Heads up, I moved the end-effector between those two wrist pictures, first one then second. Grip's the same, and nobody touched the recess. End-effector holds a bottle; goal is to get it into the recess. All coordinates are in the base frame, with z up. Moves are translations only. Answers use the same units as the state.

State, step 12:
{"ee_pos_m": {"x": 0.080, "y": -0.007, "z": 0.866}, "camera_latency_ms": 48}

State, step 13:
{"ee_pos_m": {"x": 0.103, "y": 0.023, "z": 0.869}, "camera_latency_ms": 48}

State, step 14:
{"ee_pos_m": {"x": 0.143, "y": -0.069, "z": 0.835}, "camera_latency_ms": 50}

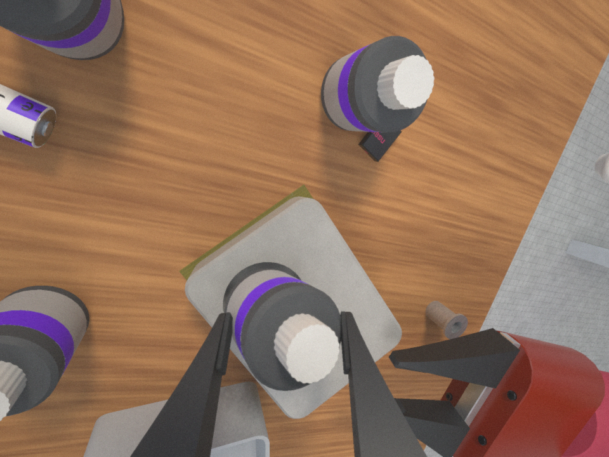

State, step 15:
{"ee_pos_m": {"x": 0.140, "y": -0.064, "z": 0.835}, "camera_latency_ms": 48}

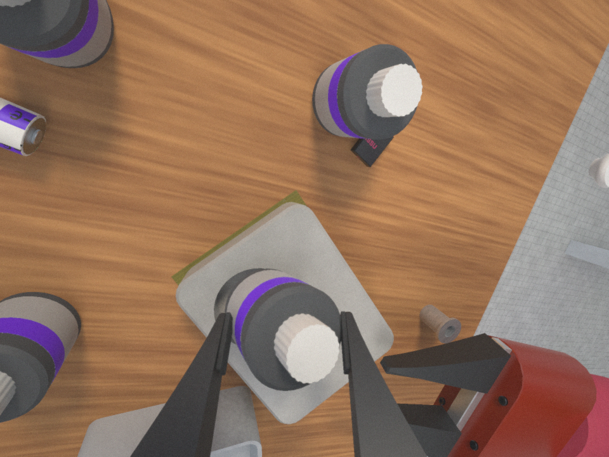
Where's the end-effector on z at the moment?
0.835
